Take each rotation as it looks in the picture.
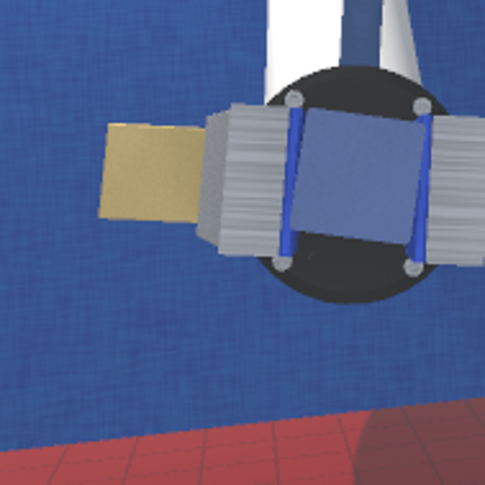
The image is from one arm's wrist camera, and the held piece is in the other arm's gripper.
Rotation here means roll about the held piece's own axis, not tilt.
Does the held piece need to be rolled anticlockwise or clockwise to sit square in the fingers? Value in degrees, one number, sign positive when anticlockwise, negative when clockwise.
5
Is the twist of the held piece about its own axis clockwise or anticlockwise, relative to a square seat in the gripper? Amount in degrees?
5° clockwise
